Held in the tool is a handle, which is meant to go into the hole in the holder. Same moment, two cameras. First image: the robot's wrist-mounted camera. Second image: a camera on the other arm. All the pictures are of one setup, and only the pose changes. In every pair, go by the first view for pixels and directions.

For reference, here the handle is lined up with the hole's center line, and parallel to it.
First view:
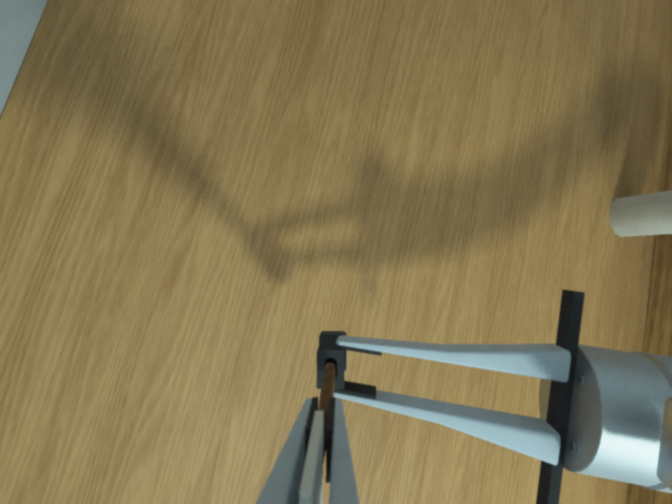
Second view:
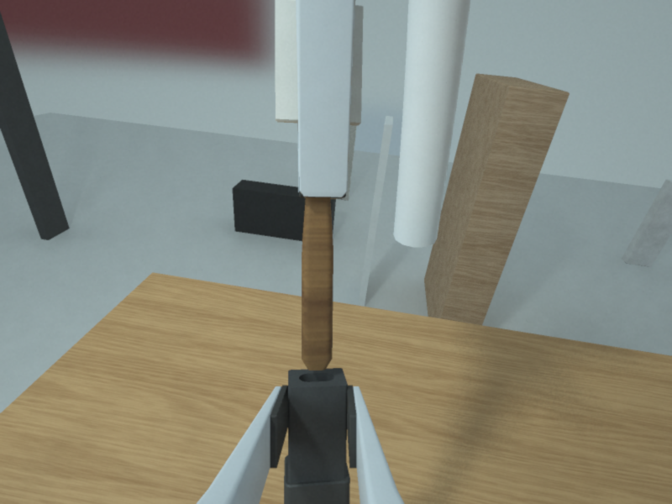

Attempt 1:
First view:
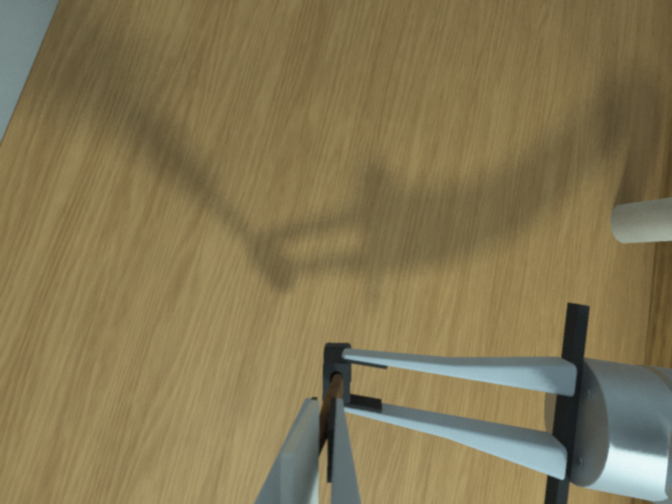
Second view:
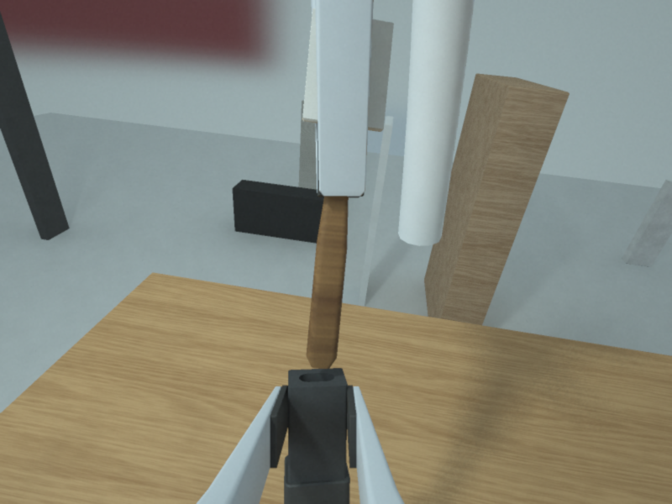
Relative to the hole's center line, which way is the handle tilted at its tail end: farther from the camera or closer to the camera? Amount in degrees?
Closer, 5°
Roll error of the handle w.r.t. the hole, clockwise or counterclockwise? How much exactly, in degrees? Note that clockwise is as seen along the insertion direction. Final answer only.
Counterclockwise, 1°
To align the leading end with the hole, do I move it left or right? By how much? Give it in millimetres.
Left, 1.2 mm
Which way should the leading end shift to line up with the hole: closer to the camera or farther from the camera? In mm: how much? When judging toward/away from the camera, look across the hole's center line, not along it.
Farther, 1.3 mm
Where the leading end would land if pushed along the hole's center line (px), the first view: (338, 381)
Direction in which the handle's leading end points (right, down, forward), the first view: [0.09, 0.13, 0.99]
